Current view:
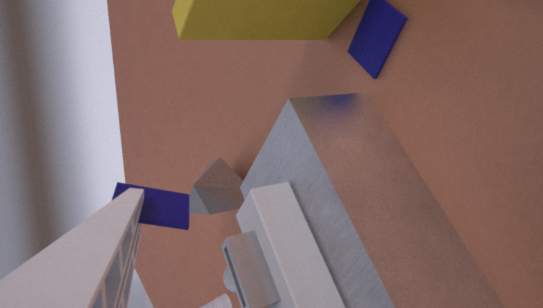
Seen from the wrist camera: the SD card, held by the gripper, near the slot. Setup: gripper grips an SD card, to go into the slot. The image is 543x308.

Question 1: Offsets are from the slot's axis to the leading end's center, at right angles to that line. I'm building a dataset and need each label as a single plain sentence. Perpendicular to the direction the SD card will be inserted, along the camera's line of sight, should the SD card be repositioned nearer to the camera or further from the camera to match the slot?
It should be repositioned nearer to the camera.
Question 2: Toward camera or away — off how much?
8.4 mm away from the camera.
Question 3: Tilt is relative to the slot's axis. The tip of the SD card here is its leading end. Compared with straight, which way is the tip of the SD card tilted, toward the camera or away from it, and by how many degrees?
Toward the camera, 6.2°
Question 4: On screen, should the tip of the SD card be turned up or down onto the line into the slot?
up
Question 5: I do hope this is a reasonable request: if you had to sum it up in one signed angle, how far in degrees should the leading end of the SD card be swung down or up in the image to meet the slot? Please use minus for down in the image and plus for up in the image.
+21.1°
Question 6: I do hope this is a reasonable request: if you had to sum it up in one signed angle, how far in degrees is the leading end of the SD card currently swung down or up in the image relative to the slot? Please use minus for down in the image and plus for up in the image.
-21.1°
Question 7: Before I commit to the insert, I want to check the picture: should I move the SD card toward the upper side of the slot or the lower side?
Move it toward the lower side in the picture.
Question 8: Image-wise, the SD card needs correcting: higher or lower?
Lower
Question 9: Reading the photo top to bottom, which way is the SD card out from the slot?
Toward the top
